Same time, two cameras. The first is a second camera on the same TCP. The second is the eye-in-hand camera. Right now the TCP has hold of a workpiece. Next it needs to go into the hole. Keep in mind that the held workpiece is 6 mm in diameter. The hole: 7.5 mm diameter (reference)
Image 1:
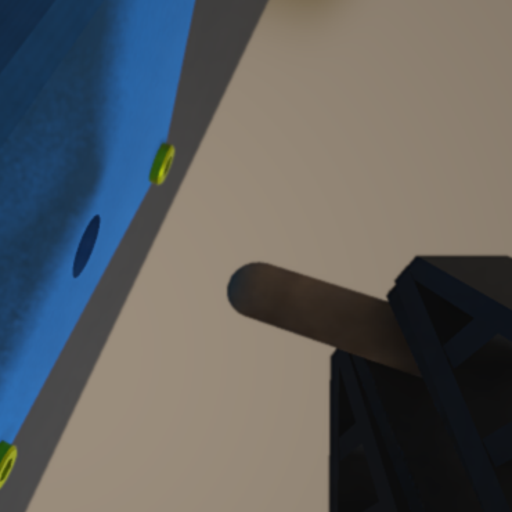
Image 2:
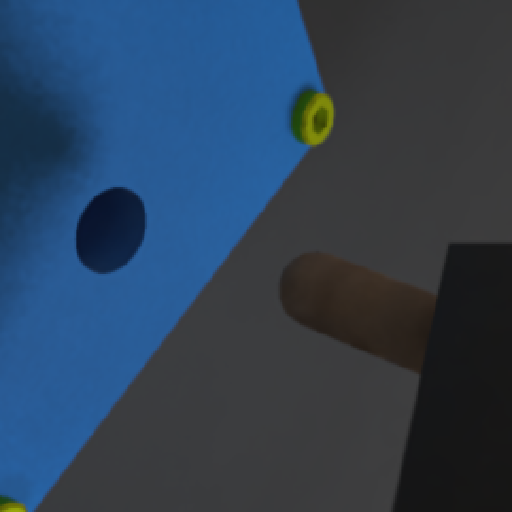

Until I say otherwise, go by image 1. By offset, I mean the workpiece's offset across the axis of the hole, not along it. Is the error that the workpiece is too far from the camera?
Yes

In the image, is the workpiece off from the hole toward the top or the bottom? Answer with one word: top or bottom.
top

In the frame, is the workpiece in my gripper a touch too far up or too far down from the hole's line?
up

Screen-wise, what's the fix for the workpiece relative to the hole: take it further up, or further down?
Take it further down on the screen.
